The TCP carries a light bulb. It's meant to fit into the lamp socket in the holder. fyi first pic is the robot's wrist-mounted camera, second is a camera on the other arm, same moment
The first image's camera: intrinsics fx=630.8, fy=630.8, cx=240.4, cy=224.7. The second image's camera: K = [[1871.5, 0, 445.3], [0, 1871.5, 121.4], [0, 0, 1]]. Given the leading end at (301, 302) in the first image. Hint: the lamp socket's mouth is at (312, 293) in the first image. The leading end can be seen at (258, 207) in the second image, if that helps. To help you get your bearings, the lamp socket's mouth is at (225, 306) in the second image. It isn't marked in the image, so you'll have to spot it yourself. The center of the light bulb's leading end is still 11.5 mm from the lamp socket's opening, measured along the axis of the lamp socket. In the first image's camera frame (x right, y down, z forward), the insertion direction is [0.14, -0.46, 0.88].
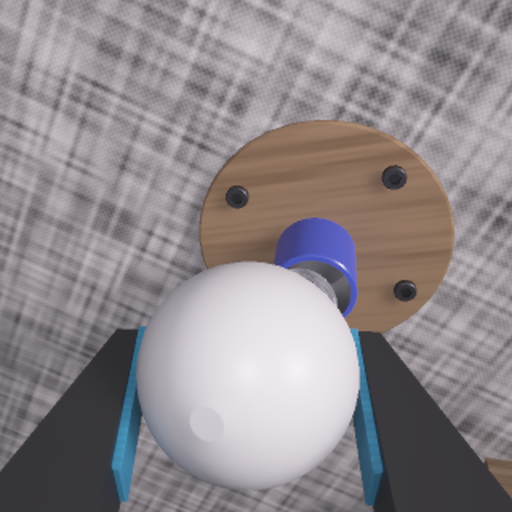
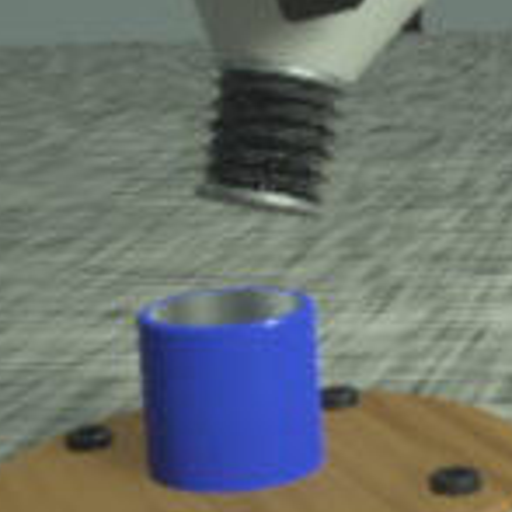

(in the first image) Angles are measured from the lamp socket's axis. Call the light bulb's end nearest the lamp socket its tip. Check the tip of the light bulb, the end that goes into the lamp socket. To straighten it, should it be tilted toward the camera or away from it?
Toward the camera
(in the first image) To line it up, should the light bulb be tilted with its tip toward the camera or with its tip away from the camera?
Tilt it 15.4° with its tip toward the camera.
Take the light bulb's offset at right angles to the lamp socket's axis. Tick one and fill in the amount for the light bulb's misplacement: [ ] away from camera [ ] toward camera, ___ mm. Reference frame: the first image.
Toward camera, 5.0 mm
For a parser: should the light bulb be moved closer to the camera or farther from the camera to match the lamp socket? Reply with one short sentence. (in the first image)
It should be moved farther from the camera.
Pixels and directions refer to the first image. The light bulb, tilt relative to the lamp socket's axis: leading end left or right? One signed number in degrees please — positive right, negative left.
11.7
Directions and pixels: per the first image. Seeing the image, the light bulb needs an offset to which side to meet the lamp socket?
The right
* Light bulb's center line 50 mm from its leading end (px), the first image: (224, 401)
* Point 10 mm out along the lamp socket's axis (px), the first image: (311, 317)
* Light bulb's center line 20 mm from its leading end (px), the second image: (287, 48)
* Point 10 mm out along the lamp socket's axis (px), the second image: (219, 226)
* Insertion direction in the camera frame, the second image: [0.05, 0.99, 0.13]
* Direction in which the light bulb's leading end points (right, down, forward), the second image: [-0.17, 0.98, -0.12]
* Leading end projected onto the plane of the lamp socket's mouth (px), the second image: (264, 298)
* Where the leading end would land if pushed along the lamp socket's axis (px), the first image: (303, 275)
